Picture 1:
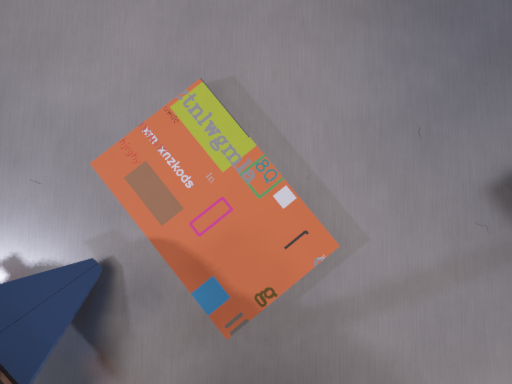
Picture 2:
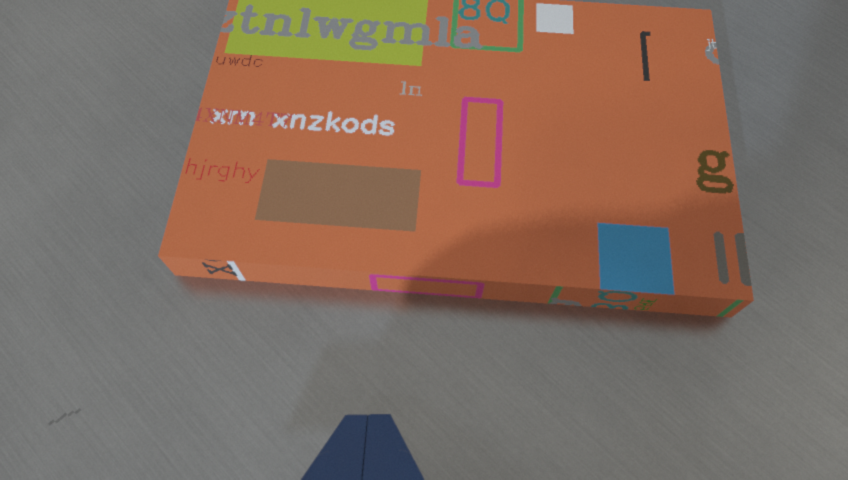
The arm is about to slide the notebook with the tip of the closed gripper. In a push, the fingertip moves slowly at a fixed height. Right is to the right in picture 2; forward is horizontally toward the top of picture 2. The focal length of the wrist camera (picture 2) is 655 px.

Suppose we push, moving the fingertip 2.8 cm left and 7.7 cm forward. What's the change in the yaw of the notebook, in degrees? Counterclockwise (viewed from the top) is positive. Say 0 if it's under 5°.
-27

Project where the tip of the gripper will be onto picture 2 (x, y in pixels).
(273, 134)

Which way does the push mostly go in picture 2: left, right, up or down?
up
